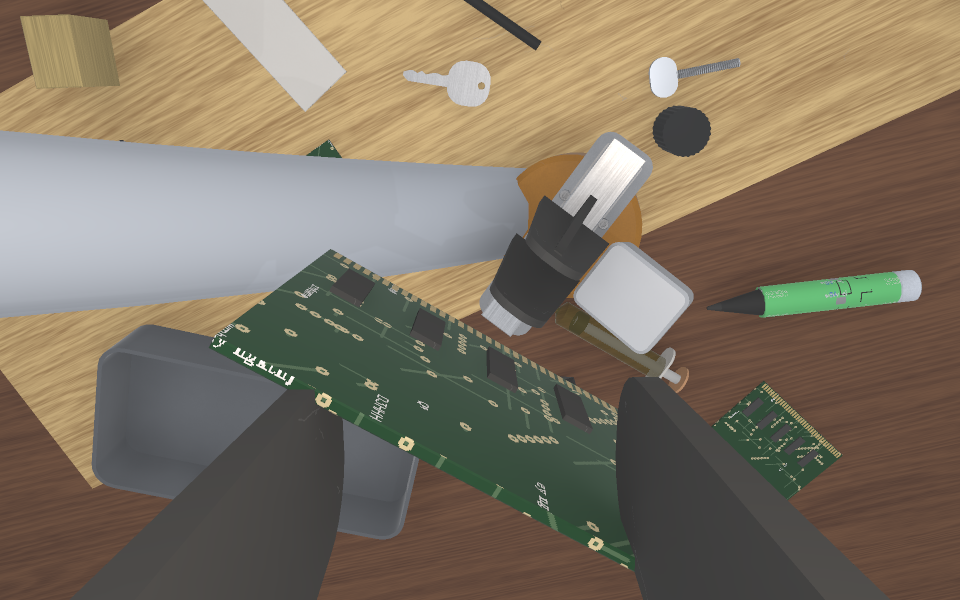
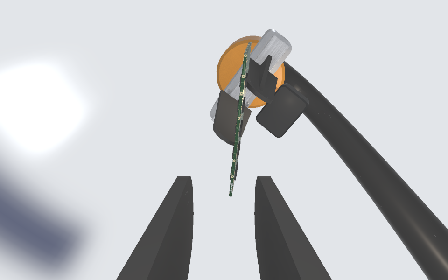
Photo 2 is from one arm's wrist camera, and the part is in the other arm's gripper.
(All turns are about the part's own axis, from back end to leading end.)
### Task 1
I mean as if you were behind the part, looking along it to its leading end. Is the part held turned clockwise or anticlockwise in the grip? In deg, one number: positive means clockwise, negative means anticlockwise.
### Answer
30

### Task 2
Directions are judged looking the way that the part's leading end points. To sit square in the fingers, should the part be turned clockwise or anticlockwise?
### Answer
Anticlockwise

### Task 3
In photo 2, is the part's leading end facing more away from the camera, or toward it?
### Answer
Toward
